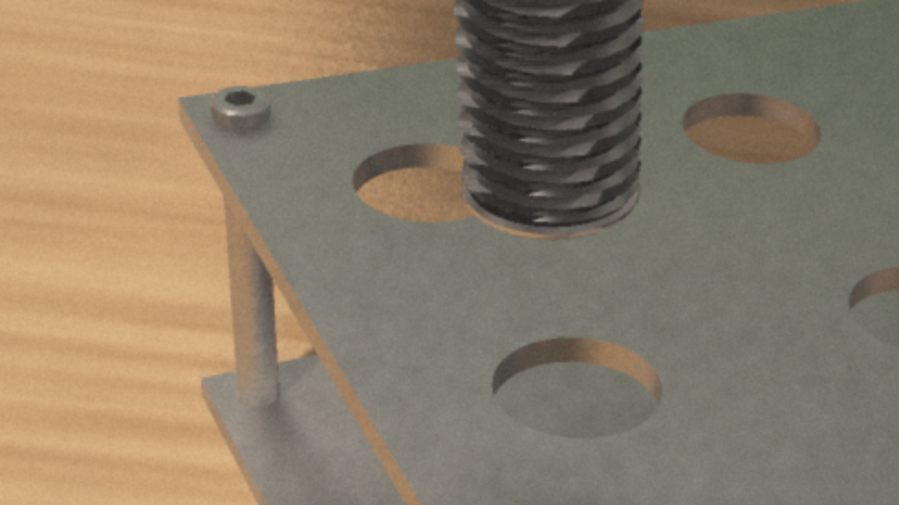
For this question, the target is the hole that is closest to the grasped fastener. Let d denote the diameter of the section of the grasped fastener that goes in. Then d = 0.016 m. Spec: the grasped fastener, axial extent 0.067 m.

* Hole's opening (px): (577, 386)
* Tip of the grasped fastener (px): (551, 195)
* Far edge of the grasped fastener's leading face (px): (553, 154)
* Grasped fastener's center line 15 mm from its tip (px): (550, 41)
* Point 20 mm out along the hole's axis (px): (587, 207)
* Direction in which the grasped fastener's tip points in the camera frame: [-0.07, 0.78, 0.63]
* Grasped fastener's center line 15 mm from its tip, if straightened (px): (557, 41)
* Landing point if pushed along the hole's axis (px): (542, 401)
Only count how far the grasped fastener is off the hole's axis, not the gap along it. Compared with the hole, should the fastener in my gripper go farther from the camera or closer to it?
It should go farther from the camera.
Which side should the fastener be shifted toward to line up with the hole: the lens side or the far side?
the far side
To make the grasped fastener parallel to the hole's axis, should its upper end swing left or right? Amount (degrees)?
Right, 2°
